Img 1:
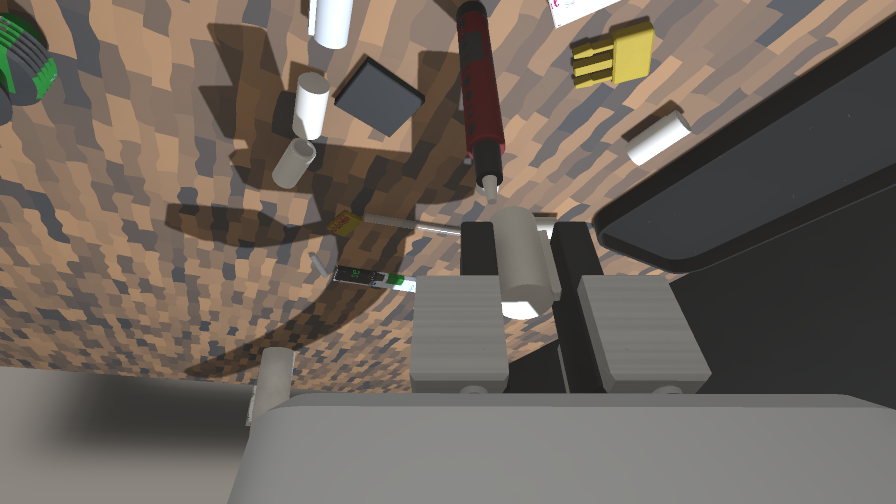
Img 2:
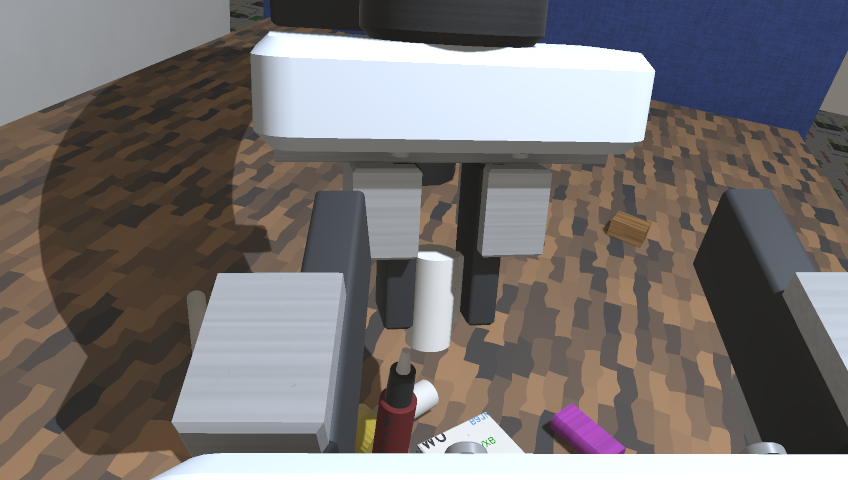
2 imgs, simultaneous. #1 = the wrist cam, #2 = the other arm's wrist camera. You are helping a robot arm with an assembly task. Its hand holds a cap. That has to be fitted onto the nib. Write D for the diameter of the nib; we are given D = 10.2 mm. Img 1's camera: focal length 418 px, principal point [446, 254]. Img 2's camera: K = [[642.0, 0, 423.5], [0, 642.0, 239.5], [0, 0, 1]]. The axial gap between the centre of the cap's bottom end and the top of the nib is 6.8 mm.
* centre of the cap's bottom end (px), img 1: [511, 224]
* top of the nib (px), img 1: [492, 201]
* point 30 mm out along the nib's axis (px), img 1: [501, 283]
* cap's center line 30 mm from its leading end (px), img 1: [523, 296]
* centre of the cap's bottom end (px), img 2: [427, 341]
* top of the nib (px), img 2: [406, 350]
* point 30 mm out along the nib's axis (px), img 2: [417, 280]
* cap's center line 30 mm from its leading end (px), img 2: [433, 258]
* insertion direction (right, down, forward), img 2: [-0.13, 0.84, 0.53]
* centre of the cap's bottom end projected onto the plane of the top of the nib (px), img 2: [424, 356]
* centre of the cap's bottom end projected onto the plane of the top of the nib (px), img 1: [509, 207]
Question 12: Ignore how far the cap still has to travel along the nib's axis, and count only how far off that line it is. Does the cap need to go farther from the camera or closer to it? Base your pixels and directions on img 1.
Closer to the camera, by 4.3 mm.
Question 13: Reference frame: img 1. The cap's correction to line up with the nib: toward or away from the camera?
Toward
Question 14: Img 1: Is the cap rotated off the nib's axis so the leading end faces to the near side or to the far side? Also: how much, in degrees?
far side, 14°
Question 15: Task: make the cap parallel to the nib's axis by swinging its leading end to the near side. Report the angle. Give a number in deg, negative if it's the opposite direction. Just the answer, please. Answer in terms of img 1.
14
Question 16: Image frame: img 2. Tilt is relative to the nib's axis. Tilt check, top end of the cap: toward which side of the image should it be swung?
Right
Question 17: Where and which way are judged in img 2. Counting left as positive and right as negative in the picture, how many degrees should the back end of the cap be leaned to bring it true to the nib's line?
-5°
